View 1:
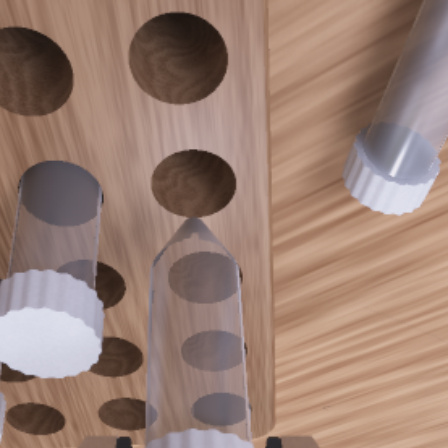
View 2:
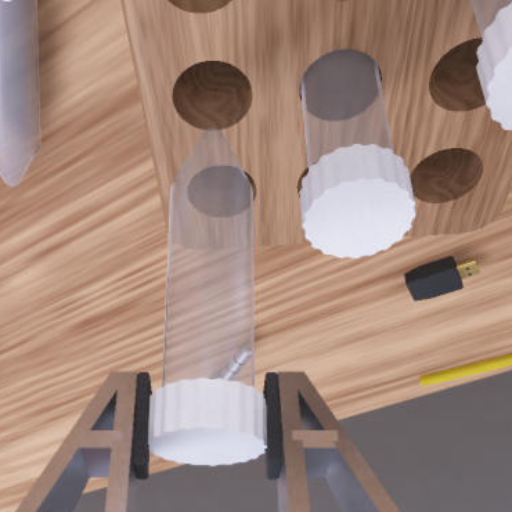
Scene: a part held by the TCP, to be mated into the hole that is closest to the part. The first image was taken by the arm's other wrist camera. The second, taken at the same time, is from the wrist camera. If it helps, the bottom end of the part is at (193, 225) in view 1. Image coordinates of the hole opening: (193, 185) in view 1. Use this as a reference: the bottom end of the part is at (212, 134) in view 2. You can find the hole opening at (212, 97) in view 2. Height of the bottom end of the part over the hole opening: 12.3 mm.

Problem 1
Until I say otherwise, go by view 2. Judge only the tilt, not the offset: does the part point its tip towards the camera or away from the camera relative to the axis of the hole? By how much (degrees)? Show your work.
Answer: If it were straight, the part would be seen about 40° from end-on
It's seen about 47° from end-on
Its rear end leans 47 - 40 = 7° away from the camera, so its tip points towards the camera
Final answer: 7 degrees towards
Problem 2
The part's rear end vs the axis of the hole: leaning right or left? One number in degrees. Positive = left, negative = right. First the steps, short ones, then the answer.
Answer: Tip at (212, 134)
50 mm back along its center line: (209, 335)
If it were straight, that would be at (213, 316)
The difference has a component of 4.5 px left
At about 5.17 px/mm, that's 4.5 / 5.17 = 0.9 mm
Its rear end leans asin(0.9 / 50) = 1° that way, so its tip points right
Final answer: 1
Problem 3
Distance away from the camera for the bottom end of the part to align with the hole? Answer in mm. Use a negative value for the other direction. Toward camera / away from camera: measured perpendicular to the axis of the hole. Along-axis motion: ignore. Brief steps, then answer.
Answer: View 2: tip at (212, 134), hole at (212, 97)
View 1: tip at (193, 225), hole at (193, 185)
Let g be the gap along the axis, d the offset away from view 2's camera, and s the offset to the right in view 2
s ≈ 0.0 mm
In view 2 it looks 7.7 mm out along the axis: 0.6 g + 0.8 d = 7.7
In view 1 it looks 8.0 mm out along the axis: 0.67 g - 0.74 d + 0.01 s = 8.0
Solving: g = 12.3 mm, d = 0.4 mm
Final answer: -0.4
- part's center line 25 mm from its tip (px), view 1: (195, 307)
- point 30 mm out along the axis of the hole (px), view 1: (193, 292)
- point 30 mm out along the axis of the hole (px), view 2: (212, 191)
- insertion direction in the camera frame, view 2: [0.00, -0.88, 0.48]
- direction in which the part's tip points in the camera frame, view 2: [0.02, -0.93, 0.36]
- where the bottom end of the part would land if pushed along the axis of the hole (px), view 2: (212, 98)
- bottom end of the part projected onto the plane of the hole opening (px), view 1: (193, 184)
